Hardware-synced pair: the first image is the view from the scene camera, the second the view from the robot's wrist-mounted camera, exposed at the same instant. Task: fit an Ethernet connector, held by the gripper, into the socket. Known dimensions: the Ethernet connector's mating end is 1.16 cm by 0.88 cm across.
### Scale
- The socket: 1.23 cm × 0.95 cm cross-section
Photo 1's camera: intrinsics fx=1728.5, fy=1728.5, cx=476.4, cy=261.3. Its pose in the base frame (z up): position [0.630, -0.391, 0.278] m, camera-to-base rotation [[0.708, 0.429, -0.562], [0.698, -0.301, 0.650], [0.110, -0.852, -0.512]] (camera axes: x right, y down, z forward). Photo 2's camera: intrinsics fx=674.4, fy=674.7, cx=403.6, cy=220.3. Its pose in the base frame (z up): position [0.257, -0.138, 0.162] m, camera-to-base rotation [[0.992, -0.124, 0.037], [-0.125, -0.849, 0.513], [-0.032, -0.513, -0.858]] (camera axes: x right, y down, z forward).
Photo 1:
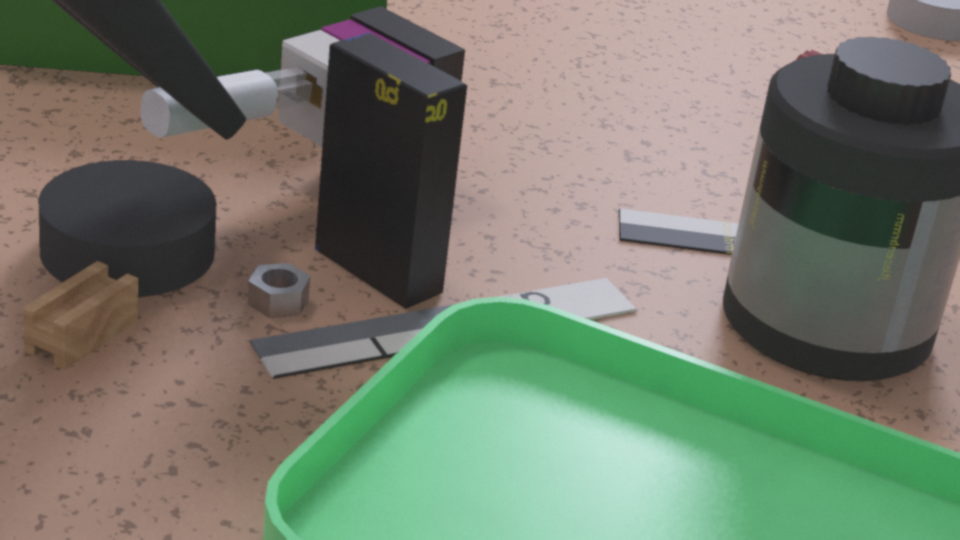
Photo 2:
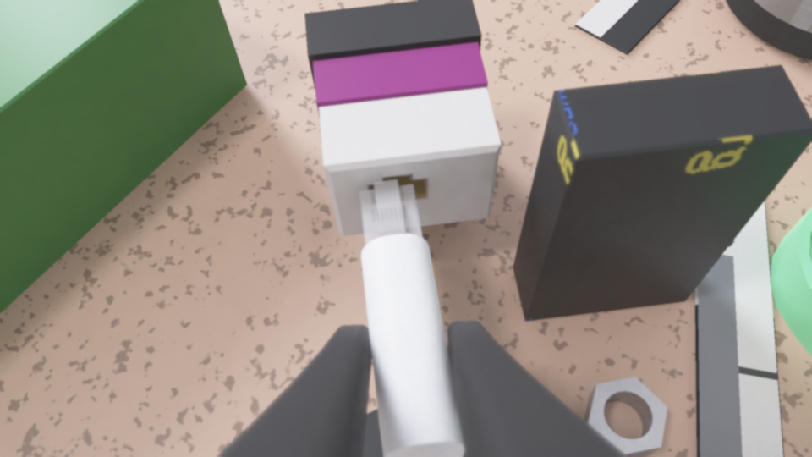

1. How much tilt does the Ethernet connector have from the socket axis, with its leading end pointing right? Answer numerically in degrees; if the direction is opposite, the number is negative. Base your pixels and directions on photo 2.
0
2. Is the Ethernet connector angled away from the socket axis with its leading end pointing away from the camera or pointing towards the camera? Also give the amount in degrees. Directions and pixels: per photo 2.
6 deg away
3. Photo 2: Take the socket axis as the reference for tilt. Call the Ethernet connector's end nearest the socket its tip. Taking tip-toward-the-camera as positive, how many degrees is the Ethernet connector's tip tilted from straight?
-6 degrees
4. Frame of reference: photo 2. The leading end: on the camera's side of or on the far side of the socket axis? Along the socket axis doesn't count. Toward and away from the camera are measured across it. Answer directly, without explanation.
Camera's side
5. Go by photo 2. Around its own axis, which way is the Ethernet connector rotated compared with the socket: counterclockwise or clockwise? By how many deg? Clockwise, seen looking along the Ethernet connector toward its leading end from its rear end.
0 deg
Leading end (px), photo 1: (299, 86)
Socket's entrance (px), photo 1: (309, 91)
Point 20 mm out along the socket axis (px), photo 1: (259, 107)
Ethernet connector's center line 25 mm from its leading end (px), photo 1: (238, 97)
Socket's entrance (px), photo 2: (398, 191)
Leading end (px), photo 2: (387, 196)
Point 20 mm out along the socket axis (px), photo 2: (410, 272)
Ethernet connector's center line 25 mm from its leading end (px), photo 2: (401, 295)
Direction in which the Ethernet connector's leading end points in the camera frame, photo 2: [-0.13, -0.79, 0.60]
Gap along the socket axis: 1.7 mm
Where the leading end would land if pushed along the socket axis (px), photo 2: (386, 190)
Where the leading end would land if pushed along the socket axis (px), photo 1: (303, 85)
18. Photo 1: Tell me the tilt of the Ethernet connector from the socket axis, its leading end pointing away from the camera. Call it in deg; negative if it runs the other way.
3
